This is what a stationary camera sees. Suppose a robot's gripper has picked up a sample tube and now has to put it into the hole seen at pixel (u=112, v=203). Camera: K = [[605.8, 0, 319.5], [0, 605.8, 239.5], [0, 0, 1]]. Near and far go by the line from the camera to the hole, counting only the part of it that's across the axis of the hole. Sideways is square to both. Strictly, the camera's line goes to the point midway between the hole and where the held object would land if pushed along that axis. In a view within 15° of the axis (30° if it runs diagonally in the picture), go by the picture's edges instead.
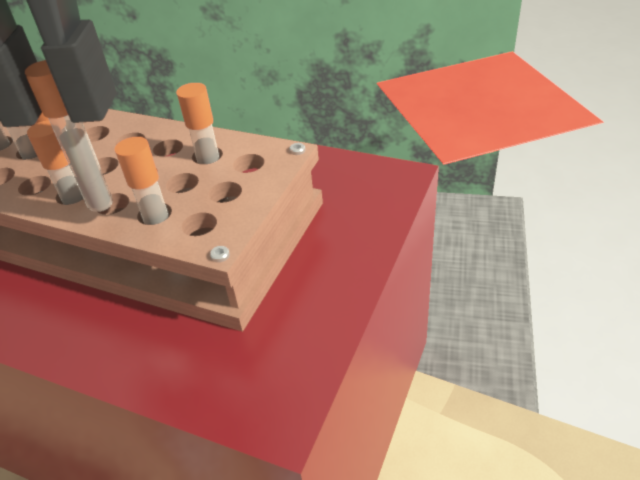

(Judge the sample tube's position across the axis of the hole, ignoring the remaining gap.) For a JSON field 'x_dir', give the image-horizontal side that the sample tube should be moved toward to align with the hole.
right

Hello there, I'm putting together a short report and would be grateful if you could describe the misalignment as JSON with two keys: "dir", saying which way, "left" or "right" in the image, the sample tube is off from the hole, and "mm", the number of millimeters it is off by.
{"dir": "left", "mm": 3.5}

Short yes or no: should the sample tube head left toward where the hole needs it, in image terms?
No

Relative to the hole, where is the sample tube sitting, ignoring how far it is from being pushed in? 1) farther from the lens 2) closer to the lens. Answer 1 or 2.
2

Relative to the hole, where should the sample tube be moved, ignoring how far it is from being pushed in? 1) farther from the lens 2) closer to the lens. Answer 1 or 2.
1
